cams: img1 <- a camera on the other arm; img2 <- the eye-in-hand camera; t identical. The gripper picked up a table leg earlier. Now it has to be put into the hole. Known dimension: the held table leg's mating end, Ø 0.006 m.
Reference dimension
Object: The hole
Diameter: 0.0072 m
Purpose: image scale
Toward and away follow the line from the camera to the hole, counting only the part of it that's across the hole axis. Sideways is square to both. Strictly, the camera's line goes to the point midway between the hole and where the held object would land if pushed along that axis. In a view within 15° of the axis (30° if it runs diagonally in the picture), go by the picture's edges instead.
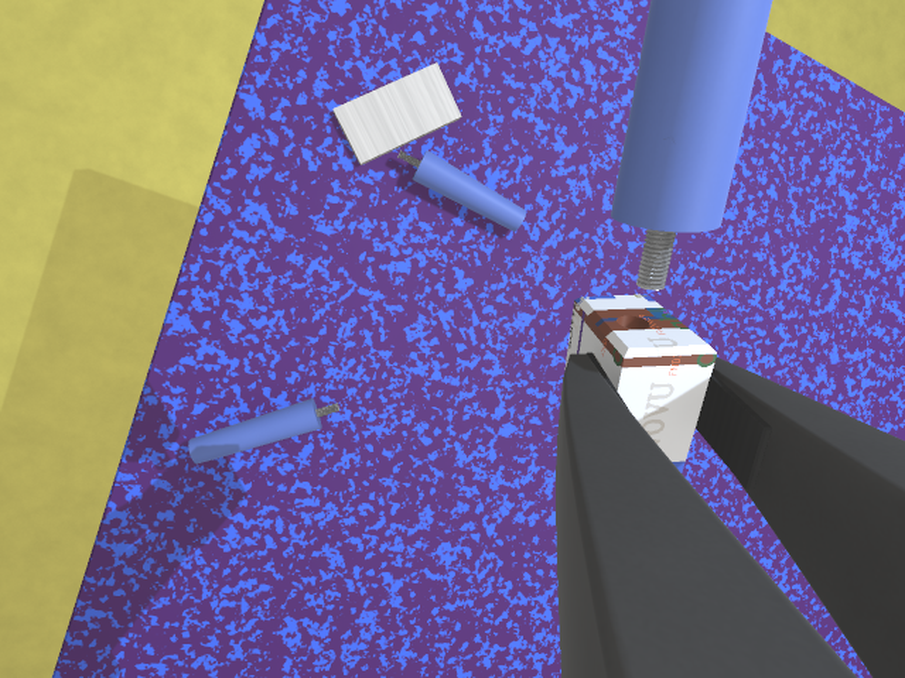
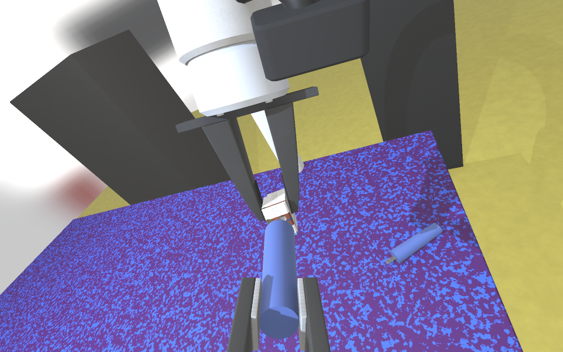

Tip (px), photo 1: [650, 285]
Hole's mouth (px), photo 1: [633, 322]
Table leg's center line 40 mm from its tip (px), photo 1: [693, 75]
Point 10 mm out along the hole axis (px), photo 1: [641, 280]
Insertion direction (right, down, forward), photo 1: [-0.01, 0.89, 0.46]
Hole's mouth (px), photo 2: [282, 219]
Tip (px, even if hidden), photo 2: [279, 224]
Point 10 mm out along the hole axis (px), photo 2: [282, 225]
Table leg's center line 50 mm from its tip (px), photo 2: [279, 262]
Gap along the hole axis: 9 mm
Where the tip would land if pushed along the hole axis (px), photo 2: [279, 219]
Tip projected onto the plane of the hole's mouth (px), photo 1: [642, 324]
